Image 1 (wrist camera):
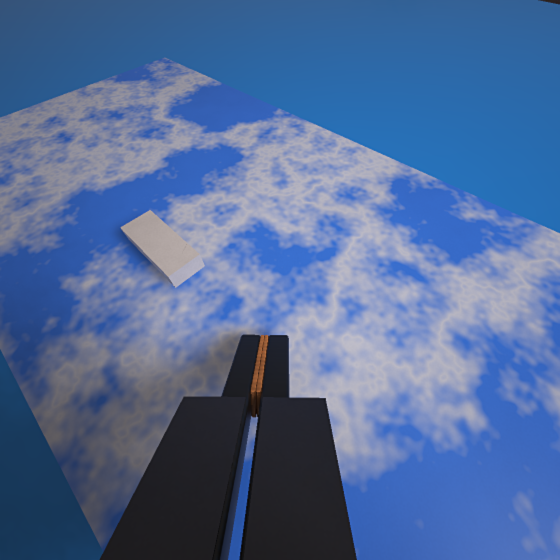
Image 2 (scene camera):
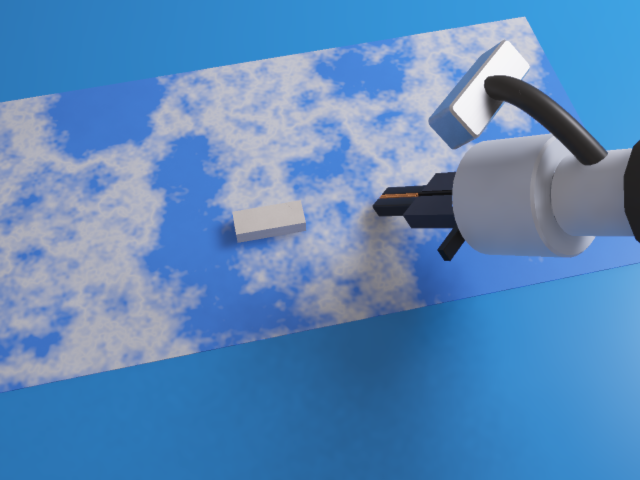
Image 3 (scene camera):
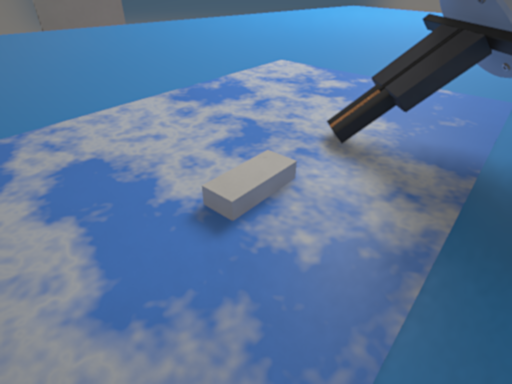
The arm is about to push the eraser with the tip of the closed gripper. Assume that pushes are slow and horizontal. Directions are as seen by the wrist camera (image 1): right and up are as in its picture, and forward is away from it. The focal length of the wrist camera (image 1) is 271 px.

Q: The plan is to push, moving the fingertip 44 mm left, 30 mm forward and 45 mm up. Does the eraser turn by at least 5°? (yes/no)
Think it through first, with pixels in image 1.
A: The push goes from (264, 345) to (189, 253).
In image 1, it goes mostly up.
The center of mass is at (162, 246).
The push's line passes right of the center of mass.
Pushing up, right of the center of mass, turns it counterclockwise.
Answer: yes
